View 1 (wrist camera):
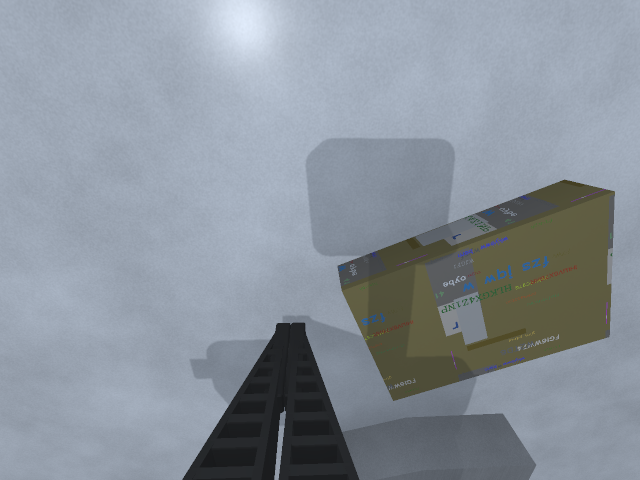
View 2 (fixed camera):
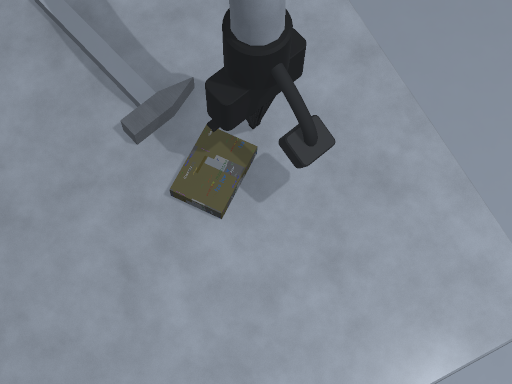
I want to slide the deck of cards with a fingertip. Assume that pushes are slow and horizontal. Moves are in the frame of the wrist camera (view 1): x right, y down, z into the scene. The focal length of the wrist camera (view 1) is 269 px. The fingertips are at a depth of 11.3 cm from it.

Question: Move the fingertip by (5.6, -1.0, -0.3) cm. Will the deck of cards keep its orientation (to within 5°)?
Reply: Yes.
